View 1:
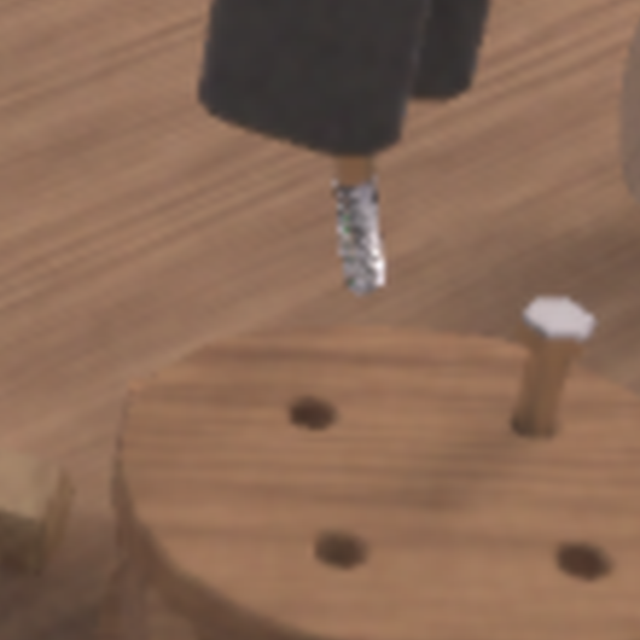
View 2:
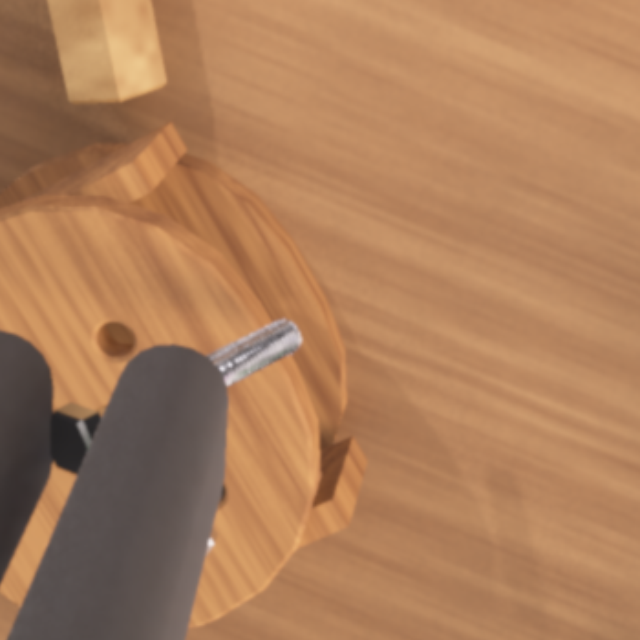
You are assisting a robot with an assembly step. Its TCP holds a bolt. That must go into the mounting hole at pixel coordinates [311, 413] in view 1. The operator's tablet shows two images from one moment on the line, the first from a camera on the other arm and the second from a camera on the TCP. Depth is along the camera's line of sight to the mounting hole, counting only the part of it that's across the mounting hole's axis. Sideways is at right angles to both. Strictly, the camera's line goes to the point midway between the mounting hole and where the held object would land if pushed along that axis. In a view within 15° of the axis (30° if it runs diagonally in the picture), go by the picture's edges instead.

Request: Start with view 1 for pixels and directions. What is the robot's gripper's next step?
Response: Swing the bolt's tail end 7.8 degrees right and 25.8 degrees away from the camera, pivoting on its tip. Shift the bolt 2.1 mm left and 15.7 mm towards the camera. Then guide it straight in.
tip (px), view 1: (363, 279)
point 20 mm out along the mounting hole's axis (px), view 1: (349, 176)
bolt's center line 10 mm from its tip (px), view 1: (357, 206)
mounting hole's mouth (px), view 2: (114, 341)
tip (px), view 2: (287, 335)
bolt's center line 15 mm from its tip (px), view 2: (170, 394)
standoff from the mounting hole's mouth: 2.3 mm
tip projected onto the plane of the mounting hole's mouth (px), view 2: (292, 325)
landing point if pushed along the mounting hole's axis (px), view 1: (359, 303)
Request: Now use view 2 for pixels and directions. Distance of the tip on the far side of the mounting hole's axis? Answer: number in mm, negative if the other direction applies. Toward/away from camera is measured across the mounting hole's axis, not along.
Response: -9.9
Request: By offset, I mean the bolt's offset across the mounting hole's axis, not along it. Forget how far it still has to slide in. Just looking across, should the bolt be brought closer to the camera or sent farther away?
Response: farther away
